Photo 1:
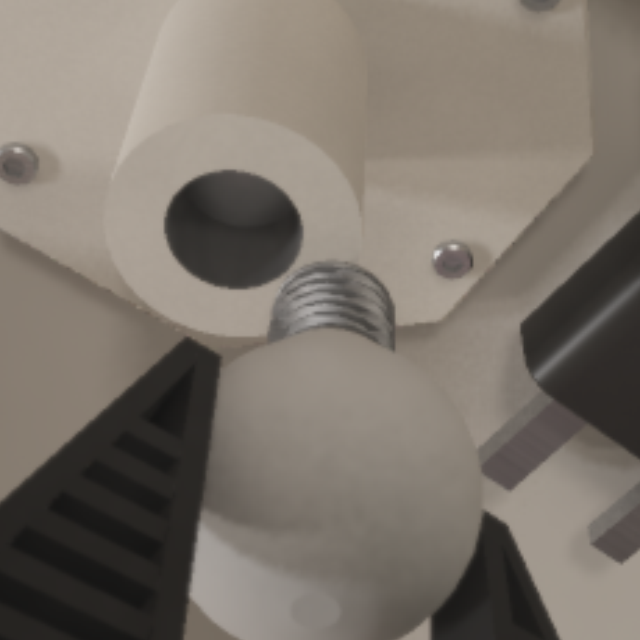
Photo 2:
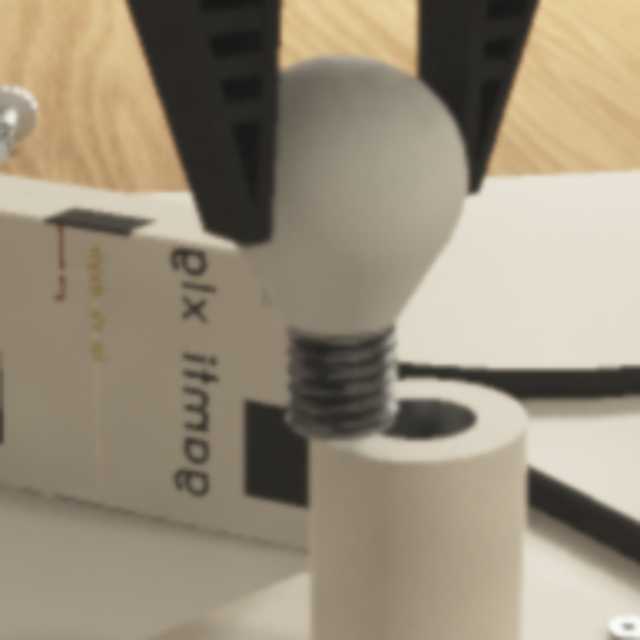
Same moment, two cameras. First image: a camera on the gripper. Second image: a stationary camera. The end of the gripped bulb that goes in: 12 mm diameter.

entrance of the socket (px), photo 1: (234, 231)
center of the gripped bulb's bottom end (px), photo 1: (333, 309)
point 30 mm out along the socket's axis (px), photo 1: (200, 427)
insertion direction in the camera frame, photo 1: [-0.05, -0.58, 0.81]
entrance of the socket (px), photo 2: (420, 418)
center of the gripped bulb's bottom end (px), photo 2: (341, 421)
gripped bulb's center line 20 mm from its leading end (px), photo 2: (342, 244)
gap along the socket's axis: 3 mm
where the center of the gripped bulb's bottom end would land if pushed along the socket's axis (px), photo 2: (341, 446)
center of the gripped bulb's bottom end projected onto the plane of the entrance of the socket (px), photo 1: (334, 293)
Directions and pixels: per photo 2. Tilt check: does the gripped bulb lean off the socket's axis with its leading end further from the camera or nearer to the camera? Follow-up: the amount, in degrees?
0 degrees
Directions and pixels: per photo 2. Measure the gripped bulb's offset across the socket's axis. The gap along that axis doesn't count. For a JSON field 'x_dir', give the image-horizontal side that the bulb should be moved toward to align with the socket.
right
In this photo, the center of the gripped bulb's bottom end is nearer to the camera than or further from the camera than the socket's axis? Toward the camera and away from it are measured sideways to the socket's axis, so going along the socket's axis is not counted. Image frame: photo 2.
nearer
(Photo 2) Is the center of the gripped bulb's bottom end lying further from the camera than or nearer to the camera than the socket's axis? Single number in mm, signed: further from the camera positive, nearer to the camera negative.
-8
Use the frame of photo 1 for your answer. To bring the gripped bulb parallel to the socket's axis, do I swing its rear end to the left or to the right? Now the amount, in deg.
0 degrees
